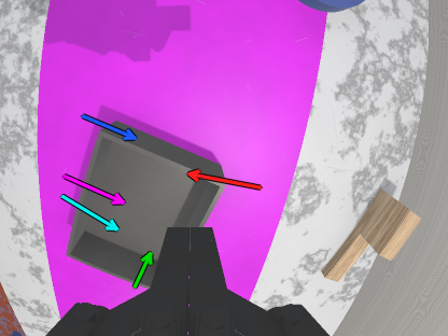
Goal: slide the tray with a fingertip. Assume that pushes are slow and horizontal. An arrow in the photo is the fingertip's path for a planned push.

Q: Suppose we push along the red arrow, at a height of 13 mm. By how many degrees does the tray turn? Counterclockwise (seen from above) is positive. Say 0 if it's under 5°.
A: 24
